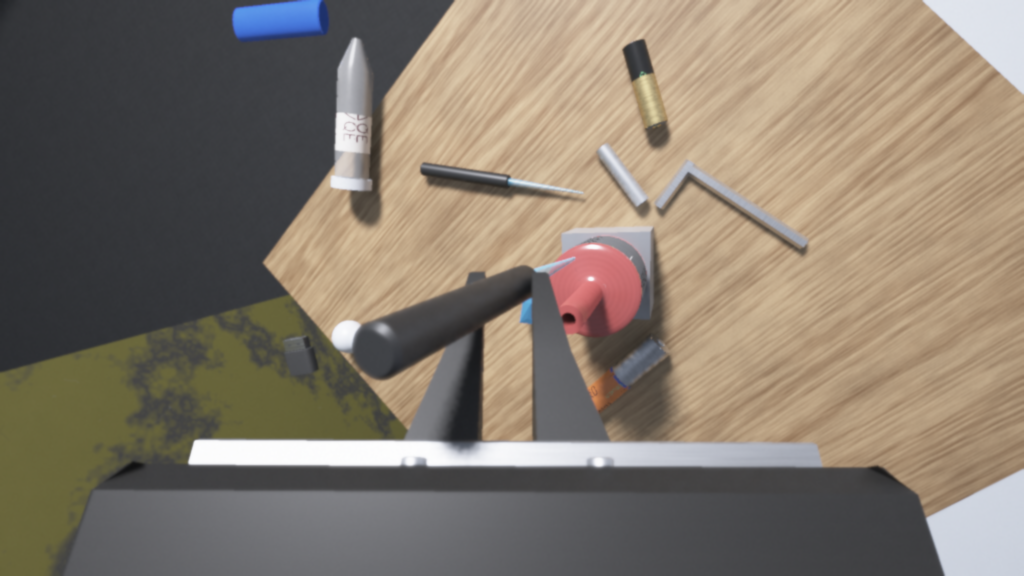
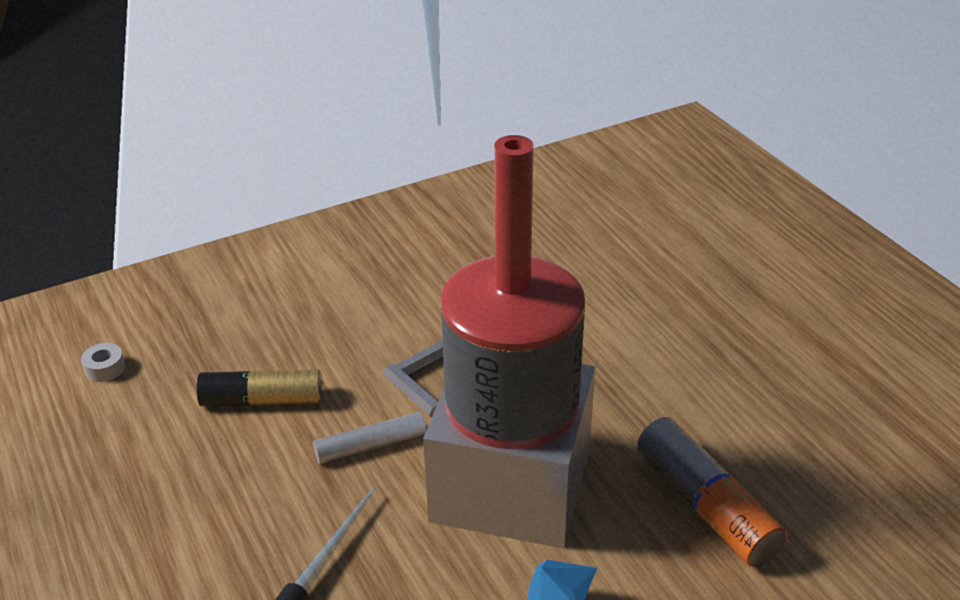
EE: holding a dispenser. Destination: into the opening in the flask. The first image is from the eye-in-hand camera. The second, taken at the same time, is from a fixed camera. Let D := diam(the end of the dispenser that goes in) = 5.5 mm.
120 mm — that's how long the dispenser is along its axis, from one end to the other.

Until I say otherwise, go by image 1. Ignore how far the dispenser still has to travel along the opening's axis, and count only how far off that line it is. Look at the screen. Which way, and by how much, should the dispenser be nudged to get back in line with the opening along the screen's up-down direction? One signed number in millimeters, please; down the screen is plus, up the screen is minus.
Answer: +25 mm
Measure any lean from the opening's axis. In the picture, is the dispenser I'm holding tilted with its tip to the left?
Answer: No
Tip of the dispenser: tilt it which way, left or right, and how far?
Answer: 4° to the left
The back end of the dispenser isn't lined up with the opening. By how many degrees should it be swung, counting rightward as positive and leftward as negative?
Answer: +4°
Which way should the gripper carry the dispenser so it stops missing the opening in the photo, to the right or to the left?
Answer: It should carry it to the left.
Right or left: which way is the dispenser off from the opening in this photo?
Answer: It's off to the right.
